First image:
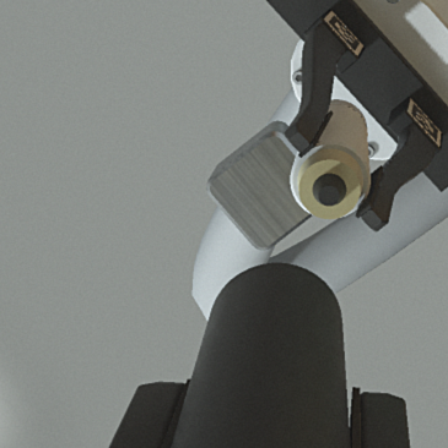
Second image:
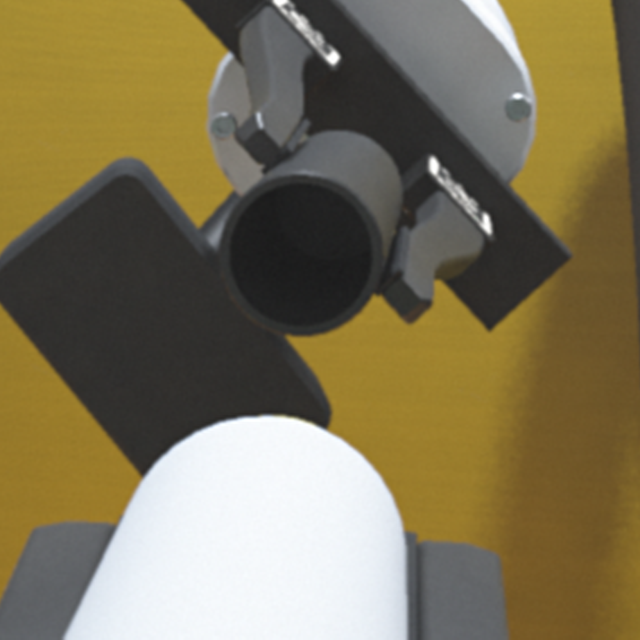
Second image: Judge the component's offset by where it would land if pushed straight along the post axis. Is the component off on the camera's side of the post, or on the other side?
the camera's side
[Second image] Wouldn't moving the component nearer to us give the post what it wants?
No
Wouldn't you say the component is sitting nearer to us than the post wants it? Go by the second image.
Yes
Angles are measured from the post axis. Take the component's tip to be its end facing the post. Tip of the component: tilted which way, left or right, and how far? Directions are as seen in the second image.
3° to the left
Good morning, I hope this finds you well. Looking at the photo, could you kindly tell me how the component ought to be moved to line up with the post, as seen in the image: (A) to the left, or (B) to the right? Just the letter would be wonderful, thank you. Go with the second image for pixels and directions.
B
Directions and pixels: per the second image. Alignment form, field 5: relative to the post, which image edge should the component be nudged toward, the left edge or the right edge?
Right edge
